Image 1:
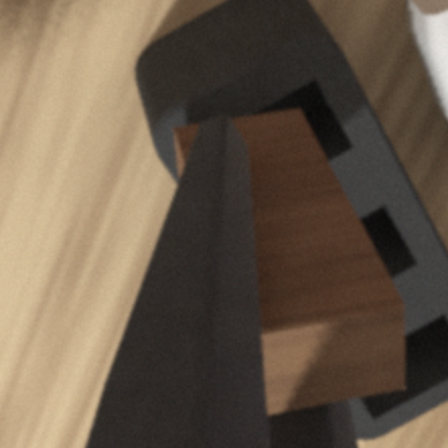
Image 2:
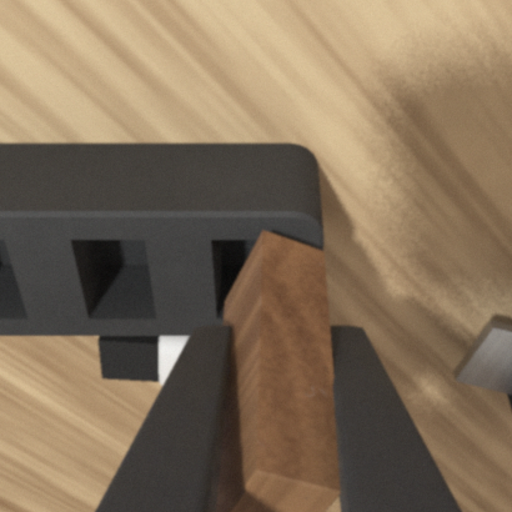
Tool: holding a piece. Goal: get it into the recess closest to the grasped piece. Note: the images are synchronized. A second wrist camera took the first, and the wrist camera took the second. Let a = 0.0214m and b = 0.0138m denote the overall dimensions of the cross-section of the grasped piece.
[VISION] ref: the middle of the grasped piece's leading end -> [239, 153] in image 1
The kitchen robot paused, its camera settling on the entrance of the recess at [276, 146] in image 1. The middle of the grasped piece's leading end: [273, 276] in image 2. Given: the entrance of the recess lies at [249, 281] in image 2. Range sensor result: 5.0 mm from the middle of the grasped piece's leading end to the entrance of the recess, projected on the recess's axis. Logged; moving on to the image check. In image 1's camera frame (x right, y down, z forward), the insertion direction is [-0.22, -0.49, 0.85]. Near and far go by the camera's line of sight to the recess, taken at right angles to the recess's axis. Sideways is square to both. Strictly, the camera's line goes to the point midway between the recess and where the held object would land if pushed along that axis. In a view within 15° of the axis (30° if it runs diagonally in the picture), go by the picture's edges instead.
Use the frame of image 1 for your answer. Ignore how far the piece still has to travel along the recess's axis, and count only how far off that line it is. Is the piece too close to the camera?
Yes.
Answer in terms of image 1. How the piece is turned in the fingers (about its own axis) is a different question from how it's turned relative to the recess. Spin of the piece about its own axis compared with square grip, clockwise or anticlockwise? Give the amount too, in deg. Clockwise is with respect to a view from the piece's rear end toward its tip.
Clockwise, 24°
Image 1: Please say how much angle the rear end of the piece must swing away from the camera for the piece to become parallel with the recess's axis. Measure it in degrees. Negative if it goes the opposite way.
0
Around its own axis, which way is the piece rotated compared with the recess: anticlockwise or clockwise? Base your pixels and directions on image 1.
Clockwise
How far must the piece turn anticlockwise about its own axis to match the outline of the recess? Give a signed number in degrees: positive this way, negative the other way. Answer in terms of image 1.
+24
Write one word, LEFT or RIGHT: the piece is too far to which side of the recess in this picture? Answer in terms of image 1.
LEFT
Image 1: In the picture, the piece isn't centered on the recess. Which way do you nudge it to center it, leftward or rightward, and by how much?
Rightward, 6.3 mm
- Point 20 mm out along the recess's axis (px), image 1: [303, 203]
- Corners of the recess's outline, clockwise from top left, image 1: [196, 145], [315, 78], [353, 147], [239, 211]
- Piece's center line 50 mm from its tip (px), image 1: [310, 327]
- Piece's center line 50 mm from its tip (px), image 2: [271, 475]
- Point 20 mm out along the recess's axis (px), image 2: [246, 345]
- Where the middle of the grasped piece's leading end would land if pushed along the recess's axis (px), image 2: [273, 261]
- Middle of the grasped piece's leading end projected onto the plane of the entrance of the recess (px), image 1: [234, 139]
